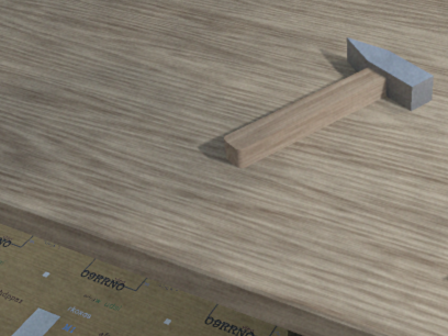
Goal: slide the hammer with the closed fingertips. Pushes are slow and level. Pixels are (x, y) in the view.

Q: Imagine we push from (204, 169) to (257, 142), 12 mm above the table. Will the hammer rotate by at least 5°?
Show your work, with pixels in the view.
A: In the view, it goes mostly right.
The center of mass is at (383, 78).
The push's line passes through the center of mass.
Pushing right, through the center of mass, slides it with almost no turn.
Answer: No.
